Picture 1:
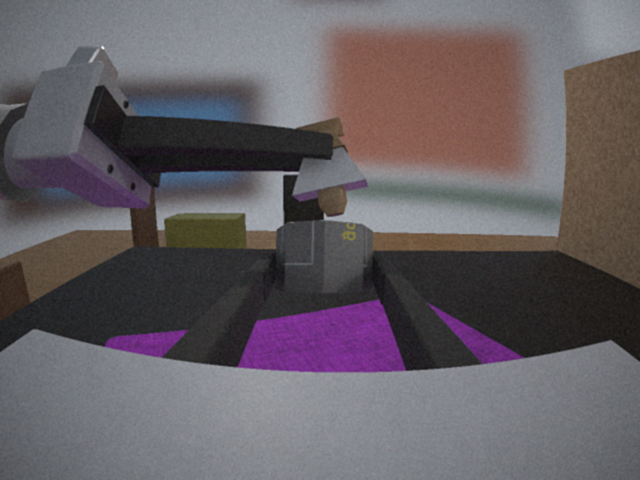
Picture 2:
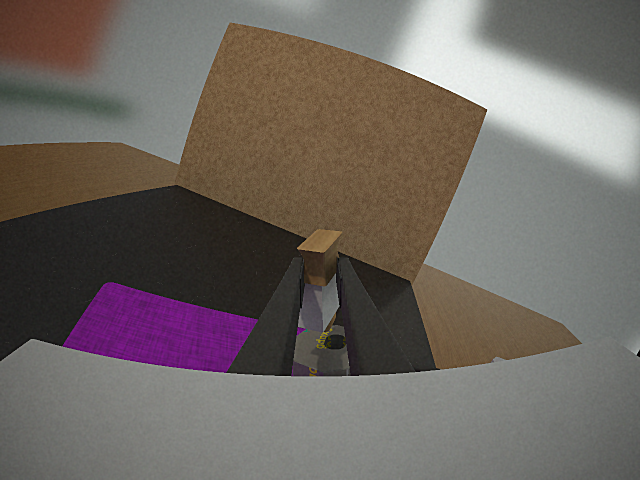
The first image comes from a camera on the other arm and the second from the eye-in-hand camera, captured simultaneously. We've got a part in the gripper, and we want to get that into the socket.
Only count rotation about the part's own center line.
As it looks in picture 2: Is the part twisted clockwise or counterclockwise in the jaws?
Clockwise
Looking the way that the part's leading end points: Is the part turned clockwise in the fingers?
Yes
